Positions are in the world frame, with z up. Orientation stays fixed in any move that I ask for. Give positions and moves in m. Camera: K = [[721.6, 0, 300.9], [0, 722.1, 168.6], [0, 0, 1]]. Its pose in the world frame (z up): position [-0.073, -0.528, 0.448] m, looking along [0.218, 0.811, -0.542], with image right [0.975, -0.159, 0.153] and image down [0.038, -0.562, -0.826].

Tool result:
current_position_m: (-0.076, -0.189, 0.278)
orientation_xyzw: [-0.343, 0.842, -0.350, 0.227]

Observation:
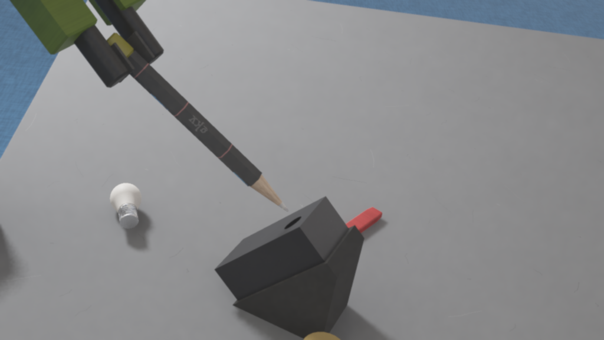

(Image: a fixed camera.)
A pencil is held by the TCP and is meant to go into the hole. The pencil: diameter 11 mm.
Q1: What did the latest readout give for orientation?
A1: [-0.343, 0.842, -0.350, 0.227]
